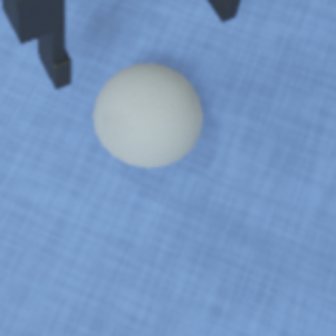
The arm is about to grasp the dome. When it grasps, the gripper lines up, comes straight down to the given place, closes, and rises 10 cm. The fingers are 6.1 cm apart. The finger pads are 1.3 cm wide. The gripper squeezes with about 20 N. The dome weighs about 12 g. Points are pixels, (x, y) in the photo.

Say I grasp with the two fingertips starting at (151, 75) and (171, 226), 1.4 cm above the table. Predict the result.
A finger hits the dome on the way in.
